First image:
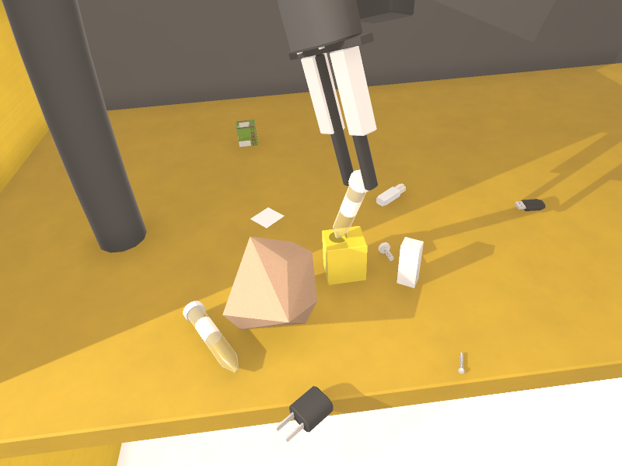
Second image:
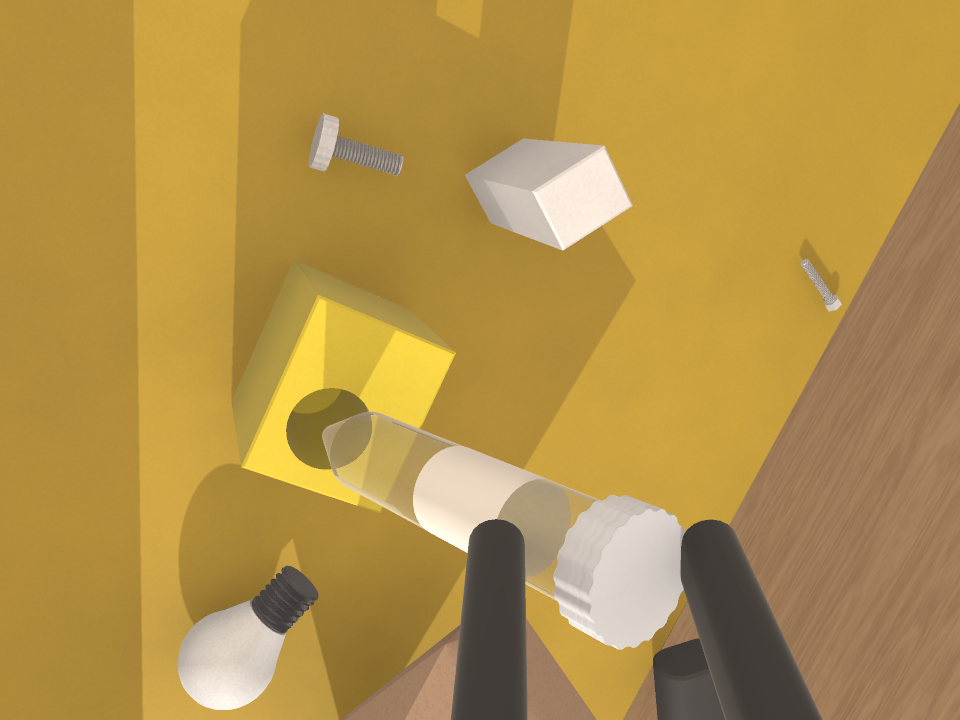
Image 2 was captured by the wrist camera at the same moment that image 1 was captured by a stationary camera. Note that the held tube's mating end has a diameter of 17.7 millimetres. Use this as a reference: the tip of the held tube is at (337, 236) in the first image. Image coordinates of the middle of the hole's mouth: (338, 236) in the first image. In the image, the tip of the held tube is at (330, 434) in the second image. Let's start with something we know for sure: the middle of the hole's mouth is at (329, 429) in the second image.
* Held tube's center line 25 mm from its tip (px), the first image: (342, 223)
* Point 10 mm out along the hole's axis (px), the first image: (337, 229)
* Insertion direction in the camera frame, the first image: [0.05, 0.77, 0.63]
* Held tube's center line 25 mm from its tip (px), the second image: (387, 461)
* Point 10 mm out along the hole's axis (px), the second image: (336, 443)
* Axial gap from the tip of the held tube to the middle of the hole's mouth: 0.9 mm
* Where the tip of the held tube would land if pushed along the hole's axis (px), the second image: (329, 433)
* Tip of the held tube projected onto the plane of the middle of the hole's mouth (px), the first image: (337, 237)
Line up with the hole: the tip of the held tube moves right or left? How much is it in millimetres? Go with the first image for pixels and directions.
0.8 mm right
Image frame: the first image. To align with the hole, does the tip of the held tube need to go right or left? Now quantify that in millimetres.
0.8 mm right
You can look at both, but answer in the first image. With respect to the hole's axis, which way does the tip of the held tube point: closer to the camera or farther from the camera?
Farther
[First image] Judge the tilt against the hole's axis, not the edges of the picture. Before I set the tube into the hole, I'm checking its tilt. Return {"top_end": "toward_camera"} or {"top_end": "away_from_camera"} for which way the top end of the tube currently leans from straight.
{"top_end": "toward_camera"}
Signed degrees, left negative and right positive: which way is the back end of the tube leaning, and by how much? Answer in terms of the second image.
+20.4°
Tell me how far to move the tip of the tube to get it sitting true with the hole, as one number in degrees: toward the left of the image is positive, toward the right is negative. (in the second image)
-20.4°
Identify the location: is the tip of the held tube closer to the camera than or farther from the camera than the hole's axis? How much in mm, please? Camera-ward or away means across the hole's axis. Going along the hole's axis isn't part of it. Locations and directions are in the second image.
0.9 mm farther
